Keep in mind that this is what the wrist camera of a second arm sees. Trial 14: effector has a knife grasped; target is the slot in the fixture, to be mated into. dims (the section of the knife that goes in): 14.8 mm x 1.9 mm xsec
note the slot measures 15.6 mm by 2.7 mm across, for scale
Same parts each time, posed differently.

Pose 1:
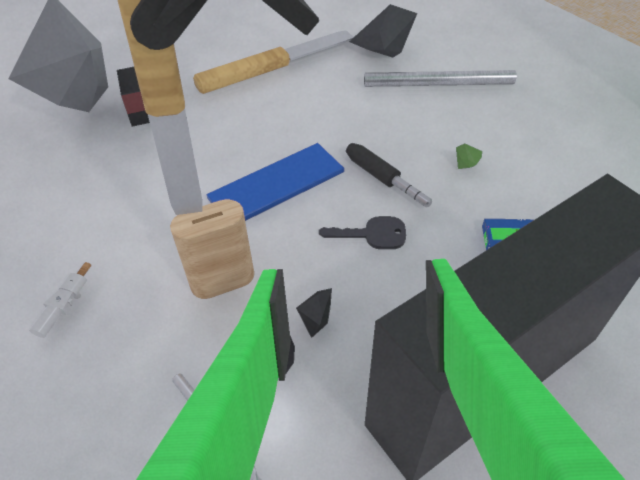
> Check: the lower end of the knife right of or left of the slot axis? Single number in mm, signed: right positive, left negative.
-7.8
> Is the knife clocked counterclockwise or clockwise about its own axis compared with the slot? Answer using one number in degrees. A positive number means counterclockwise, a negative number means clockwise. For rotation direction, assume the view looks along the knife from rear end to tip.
-12
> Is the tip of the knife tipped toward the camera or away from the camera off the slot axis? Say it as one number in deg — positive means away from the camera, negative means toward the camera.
0
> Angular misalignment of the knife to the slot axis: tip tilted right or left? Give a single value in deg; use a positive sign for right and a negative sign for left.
-3

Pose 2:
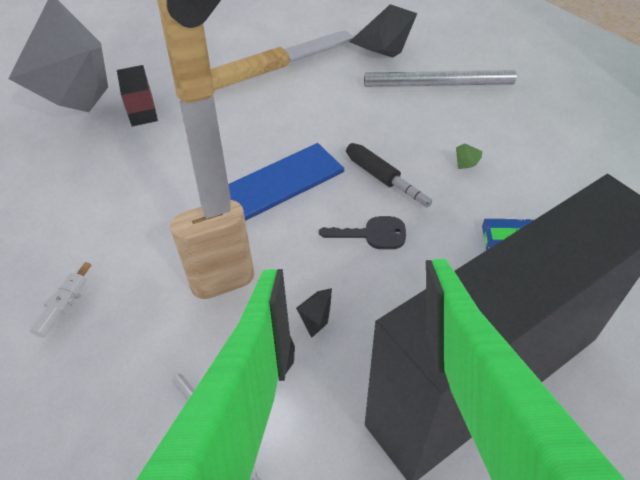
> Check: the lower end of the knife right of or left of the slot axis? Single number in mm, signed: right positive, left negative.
5.5
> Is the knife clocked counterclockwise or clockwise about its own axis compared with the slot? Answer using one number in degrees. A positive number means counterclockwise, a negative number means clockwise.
3
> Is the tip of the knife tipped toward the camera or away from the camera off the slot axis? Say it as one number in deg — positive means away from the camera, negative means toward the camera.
-15

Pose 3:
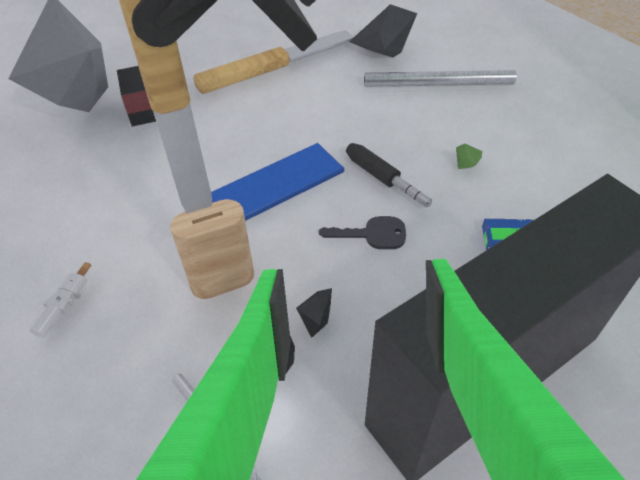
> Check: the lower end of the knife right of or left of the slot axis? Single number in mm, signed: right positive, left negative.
-2.8
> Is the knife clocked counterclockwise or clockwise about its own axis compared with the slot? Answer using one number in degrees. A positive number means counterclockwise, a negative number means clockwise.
-1
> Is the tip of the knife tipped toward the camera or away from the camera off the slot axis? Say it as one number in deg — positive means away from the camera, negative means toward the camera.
-1
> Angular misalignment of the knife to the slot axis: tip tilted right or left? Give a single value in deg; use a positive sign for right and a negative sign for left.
0

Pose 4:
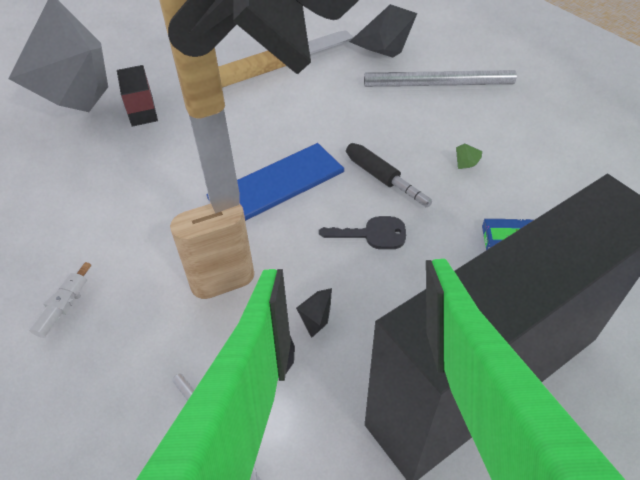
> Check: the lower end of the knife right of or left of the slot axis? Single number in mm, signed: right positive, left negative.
10.5
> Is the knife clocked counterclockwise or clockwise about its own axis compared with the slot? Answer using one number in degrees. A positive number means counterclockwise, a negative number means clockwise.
3
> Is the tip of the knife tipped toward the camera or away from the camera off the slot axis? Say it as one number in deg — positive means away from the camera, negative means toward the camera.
0
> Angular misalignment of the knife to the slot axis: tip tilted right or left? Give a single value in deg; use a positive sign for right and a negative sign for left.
0

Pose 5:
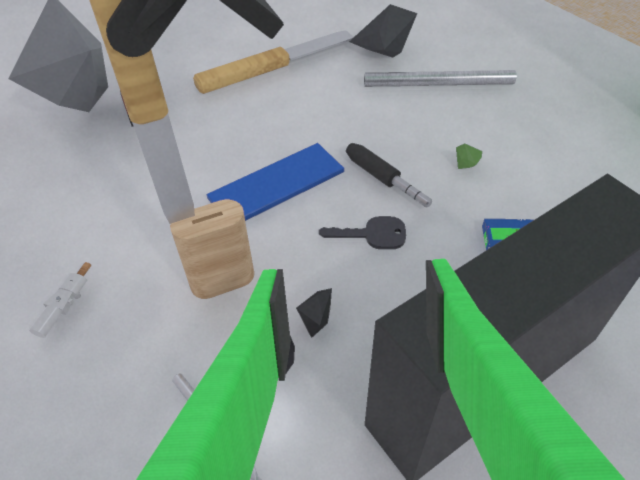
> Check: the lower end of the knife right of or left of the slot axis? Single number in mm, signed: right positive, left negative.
-11.9
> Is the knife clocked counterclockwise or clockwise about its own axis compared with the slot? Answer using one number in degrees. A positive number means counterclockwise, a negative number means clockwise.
0
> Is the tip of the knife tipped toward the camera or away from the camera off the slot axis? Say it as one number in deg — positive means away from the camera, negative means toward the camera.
-3
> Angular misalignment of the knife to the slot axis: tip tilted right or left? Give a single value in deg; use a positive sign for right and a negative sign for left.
0

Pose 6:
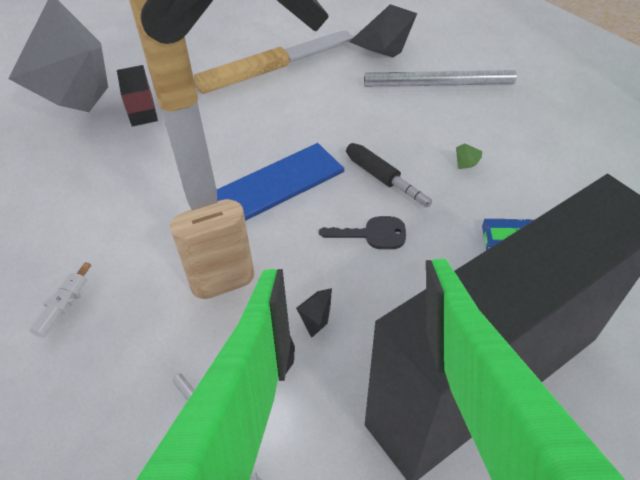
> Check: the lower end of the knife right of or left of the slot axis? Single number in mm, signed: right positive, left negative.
0.0
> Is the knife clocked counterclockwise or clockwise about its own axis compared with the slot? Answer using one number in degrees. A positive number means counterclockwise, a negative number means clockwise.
0
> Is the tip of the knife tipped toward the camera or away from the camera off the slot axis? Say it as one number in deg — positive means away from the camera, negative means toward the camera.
0
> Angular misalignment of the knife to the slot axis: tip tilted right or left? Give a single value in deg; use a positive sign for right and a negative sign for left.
0

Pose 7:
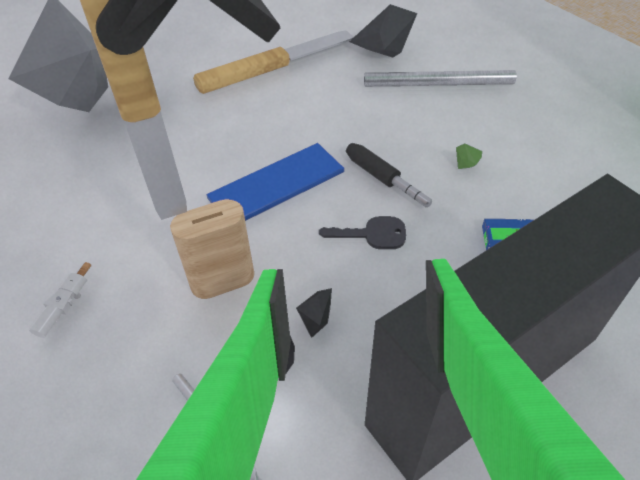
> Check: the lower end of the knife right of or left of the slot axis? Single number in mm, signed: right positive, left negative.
-14.9
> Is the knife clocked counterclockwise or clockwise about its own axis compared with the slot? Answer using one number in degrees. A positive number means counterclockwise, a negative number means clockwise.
0
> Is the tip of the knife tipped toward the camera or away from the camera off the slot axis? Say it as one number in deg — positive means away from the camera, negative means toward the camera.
0
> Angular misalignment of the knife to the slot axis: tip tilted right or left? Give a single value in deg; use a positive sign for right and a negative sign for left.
0

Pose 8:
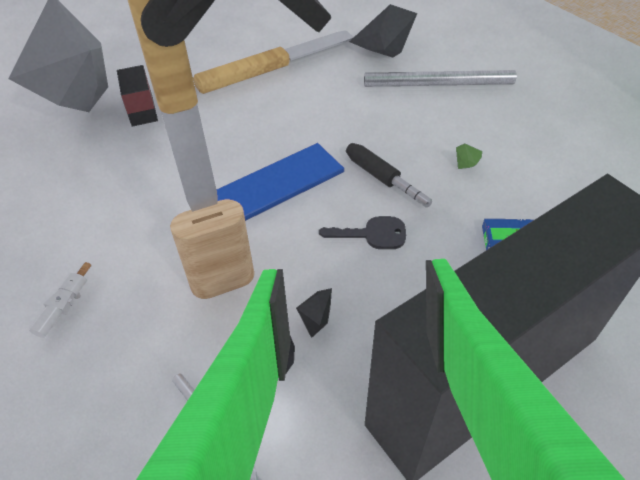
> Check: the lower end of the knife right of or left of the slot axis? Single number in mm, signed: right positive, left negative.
0.0
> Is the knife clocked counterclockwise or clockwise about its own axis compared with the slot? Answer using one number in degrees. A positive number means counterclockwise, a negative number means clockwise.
0
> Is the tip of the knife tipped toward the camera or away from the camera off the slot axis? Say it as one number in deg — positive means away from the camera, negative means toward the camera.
0
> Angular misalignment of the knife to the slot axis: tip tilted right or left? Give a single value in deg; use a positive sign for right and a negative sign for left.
0
